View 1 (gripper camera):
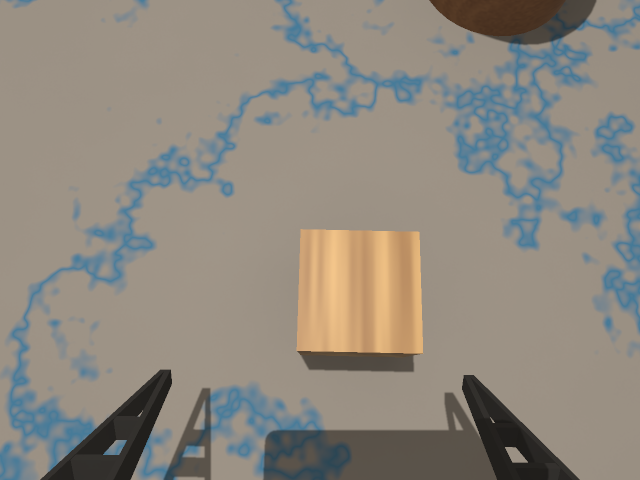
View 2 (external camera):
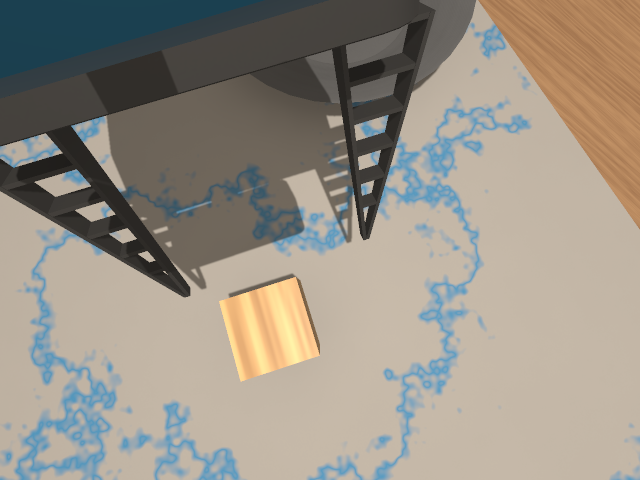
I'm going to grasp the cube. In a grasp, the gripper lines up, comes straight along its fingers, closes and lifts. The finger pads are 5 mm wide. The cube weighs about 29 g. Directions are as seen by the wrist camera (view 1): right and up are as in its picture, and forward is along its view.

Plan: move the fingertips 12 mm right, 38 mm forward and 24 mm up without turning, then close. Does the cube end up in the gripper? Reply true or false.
true
